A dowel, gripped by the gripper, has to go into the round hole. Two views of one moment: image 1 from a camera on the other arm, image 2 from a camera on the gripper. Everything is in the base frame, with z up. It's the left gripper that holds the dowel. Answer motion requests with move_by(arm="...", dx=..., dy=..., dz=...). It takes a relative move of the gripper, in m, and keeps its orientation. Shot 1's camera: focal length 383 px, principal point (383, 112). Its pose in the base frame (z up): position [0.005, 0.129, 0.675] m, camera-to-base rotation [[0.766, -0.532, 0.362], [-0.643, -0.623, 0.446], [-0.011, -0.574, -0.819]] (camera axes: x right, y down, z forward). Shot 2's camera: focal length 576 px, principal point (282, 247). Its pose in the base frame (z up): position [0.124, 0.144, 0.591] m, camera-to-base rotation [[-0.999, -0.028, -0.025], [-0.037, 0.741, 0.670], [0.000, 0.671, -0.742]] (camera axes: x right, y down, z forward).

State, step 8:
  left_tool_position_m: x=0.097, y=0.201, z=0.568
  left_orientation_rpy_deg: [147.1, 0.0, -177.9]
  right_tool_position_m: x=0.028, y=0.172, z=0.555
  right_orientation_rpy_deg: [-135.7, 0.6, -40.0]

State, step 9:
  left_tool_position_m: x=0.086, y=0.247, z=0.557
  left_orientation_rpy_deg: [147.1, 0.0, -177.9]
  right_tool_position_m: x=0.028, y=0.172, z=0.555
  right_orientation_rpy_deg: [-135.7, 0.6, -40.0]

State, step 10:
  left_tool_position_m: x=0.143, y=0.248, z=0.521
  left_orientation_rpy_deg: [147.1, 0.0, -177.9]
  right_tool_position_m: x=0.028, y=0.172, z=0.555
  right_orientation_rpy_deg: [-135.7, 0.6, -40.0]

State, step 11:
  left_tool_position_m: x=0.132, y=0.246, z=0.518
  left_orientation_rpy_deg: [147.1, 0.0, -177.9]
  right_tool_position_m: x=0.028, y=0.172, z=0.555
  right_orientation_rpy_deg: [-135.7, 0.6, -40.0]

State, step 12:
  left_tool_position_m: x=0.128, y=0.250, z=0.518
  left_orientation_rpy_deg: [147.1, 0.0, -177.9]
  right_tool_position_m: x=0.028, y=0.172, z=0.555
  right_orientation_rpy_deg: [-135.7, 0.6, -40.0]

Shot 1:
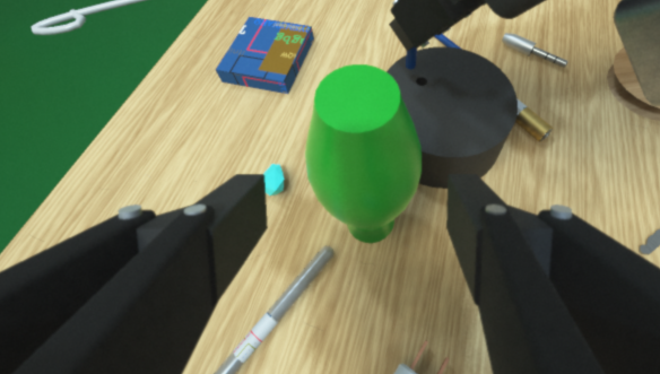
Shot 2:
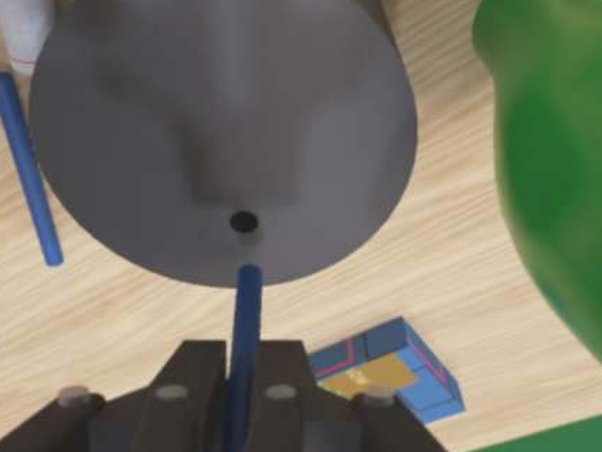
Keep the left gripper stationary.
move_by(arm="left", dx=0.000, dy=0.000, dz=0.000)
